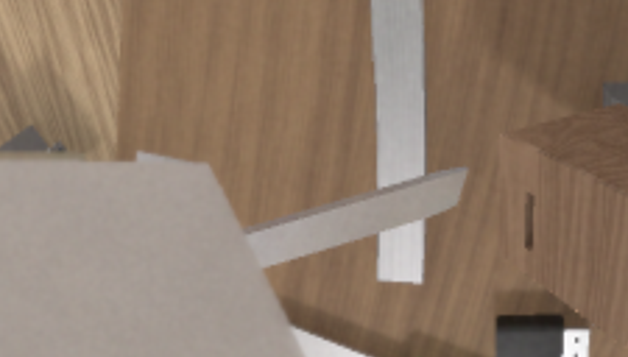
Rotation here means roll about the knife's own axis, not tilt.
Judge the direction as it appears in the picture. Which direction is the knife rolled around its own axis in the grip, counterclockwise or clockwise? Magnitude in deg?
Clockwise, 26.8°
